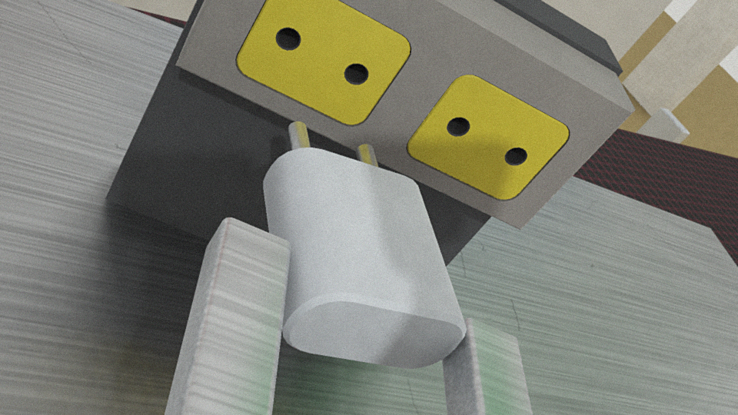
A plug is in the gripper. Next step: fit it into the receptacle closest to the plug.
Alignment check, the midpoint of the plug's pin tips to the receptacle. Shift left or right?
Left
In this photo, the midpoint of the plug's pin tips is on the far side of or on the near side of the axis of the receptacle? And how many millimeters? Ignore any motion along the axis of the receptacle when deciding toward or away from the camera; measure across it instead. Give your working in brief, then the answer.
Tip at [331, 138], receptacle at [322, 56]
Gap along the axis ≈ 13.8 mm
Pushed straight in, it lands at [333, 108]
Its miss has a component of 50.4 px to the far side
Scale that way ≈ 3.47 px/mm
Offset = 50.4 / 3.47 = 14.5 mm
So: Far side, 14.5 mm
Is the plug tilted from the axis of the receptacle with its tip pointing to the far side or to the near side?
Near side
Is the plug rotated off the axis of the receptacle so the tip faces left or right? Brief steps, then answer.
Tip at [331, 138]
50 mm back along its center line: [370, 302]
If it were straight, that would be at [321, 285]
The difference has a component of 51.4 px right
At about 5.14 px/mm, that's 51.4 / 5.14 = 10.0 mm
Its back end leans asin(10.0 / 50) = 12° that way, so its tip points left
So: Left
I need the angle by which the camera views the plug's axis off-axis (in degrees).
42°
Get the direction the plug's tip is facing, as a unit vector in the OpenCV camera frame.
[-0.19, -0.70, 0.68]
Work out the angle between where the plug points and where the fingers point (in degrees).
13°
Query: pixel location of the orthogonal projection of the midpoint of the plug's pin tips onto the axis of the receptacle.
[320, 85]
